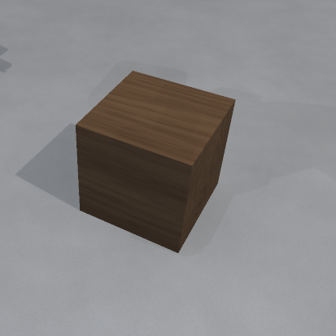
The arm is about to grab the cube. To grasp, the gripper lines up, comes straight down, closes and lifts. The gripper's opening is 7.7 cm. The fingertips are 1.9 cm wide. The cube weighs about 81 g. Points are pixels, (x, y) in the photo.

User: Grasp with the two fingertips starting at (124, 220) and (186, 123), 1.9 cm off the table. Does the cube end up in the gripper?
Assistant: Yes
